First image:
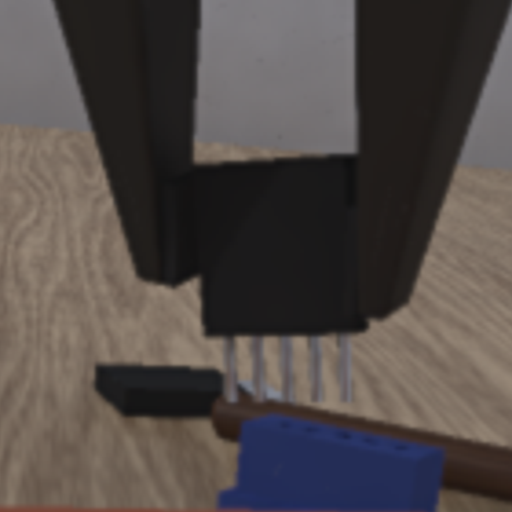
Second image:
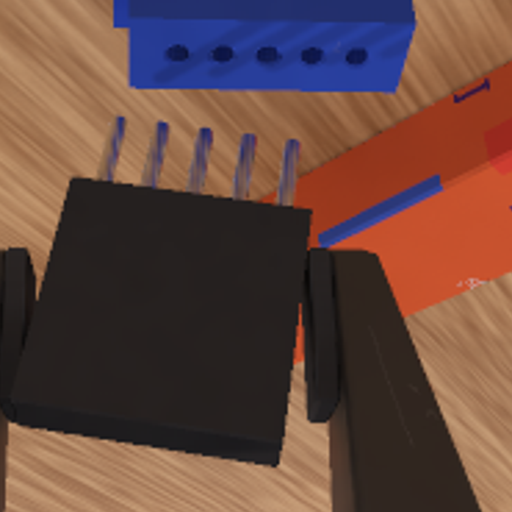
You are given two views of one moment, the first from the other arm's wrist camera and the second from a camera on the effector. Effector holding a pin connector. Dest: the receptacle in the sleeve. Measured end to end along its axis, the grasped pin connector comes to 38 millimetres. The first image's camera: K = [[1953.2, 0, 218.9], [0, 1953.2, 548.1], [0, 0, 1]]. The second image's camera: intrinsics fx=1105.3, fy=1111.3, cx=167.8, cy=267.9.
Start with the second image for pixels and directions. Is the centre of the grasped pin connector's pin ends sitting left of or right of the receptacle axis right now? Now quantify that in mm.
left, 7.5 mm
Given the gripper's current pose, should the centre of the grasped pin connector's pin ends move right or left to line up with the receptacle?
right
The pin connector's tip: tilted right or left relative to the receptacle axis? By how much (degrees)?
right, 10°
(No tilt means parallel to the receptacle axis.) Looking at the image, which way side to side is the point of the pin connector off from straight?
Right
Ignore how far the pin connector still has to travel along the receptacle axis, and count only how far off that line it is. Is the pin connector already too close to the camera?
No
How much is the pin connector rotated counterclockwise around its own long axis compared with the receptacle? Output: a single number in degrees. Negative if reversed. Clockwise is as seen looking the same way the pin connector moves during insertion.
+2
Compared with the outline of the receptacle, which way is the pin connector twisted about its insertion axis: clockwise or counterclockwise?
It's twisted counterclockwise.
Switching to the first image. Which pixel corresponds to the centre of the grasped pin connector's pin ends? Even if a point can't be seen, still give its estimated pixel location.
(288, 402)
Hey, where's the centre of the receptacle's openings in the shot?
(342, 435)
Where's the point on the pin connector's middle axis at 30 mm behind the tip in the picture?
(278, 211)
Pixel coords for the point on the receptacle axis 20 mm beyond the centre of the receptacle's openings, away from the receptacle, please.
(356, 313)
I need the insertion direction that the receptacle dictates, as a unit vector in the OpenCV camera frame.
[-0.09, 0.96, 0.26]
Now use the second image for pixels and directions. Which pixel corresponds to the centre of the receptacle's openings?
(267, 56)
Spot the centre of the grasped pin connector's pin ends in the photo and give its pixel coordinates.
(205, 132)
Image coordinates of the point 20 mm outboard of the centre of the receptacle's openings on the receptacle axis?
(278, 200)
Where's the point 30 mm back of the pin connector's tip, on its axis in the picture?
(160, 360)
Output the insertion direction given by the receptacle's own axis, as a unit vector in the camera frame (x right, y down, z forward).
[-0.01, -0.84, 0.54]
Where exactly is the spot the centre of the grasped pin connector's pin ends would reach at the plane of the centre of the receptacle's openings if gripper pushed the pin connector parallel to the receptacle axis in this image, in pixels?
(204, 98)
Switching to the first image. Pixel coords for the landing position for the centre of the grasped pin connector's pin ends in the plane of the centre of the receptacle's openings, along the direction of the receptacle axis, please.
(285, 433)
